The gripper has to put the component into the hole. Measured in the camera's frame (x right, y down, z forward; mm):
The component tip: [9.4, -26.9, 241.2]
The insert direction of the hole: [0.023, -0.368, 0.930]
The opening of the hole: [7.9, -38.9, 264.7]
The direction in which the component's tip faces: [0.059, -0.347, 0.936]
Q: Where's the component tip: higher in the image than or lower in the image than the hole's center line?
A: lower

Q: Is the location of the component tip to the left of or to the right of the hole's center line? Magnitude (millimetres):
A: right, 2.0 mm

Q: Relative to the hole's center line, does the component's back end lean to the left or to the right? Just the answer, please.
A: left

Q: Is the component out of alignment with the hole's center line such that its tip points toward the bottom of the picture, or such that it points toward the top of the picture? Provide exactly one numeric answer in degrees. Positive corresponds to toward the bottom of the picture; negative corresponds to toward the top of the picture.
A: +1
